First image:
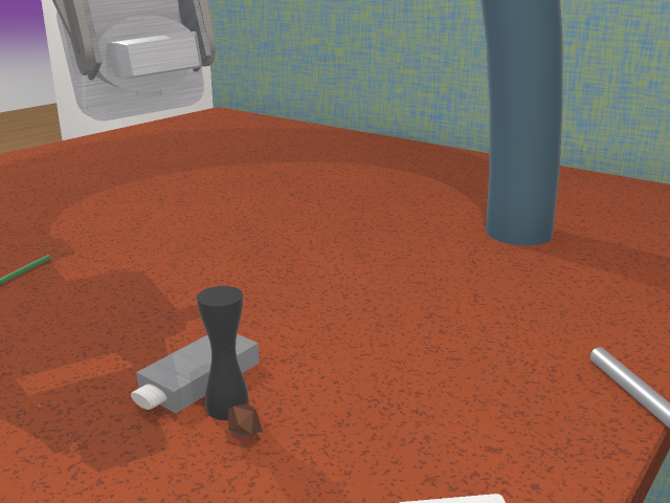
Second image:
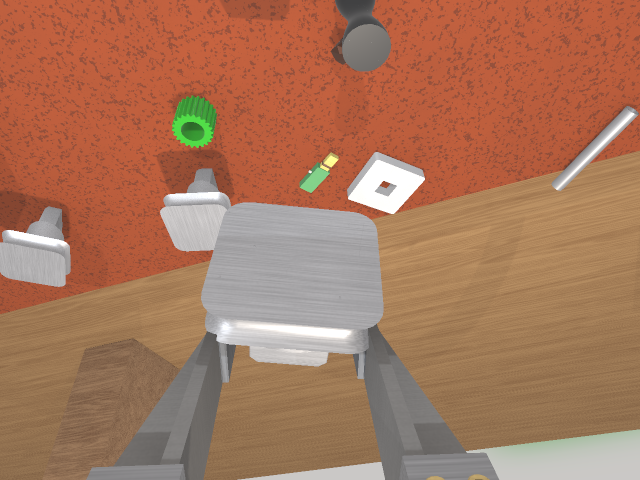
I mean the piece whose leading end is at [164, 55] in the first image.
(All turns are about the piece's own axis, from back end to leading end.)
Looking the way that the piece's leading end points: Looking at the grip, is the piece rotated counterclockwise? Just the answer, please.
No
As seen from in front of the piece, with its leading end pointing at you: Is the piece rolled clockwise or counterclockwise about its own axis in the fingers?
Counterclockwise
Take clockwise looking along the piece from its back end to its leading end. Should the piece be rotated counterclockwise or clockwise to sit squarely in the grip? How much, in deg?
5 degrees counterclockwise
